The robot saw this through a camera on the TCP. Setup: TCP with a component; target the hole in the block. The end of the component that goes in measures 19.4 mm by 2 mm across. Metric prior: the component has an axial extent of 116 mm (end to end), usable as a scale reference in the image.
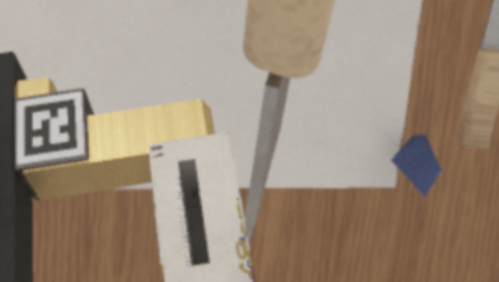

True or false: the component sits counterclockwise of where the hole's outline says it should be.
False.
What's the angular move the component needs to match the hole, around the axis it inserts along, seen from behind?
26 degrees counterclockwise
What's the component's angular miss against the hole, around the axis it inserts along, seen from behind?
26 degrees clockwise
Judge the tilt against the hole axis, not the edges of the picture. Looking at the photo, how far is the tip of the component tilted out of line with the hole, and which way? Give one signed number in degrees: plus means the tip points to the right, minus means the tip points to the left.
-4°
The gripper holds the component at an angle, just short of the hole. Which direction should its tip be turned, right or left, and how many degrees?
Right, 4 degrees
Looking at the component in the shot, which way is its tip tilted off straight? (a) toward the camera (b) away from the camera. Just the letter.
a
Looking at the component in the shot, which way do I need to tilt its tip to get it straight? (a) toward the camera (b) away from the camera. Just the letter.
b
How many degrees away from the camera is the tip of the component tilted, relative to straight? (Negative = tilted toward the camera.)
-5°
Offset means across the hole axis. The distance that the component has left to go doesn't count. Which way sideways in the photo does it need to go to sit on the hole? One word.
left
